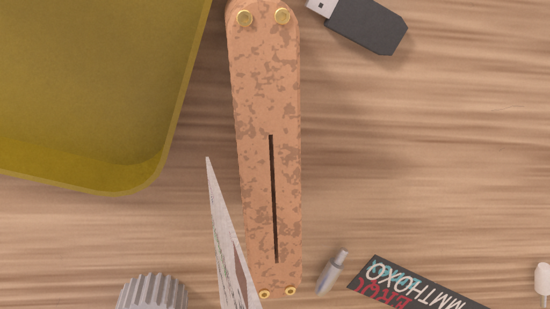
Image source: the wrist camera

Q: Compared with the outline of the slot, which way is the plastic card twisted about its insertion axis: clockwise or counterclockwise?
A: It's twisted clockwise.
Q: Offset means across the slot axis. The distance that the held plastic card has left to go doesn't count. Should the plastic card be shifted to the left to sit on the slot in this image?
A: No
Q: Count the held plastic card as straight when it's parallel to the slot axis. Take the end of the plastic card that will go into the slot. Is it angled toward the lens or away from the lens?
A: Away from the lens
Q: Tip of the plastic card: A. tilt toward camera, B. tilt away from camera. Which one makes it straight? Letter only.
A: A
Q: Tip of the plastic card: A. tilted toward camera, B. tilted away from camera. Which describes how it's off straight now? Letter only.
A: B
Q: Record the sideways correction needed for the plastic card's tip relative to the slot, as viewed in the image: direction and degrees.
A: Right, 8.8°
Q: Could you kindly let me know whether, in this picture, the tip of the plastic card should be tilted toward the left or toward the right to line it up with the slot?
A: The tip should be tilted toward the right.
